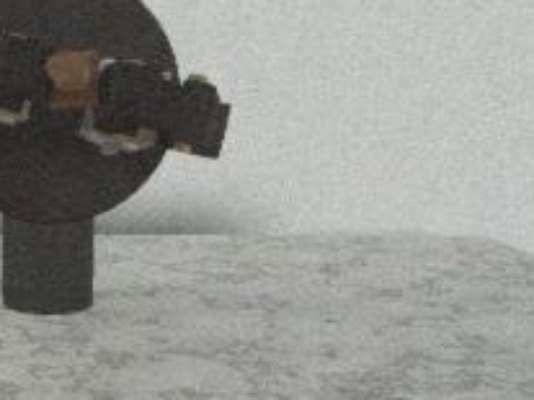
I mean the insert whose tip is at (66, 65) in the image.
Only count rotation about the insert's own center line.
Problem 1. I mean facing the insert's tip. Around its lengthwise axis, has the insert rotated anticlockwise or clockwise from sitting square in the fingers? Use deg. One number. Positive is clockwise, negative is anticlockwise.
-16
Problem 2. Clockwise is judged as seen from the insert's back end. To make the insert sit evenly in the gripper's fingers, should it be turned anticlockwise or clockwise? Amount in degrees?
anticlockwise, 16°
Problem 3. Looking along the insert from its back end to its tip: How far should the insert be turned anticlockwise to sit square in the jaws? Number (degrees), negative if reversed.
16
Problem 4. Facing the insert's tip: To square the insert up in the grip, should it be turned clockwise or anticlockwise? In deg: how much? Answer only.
clockwise, 16°
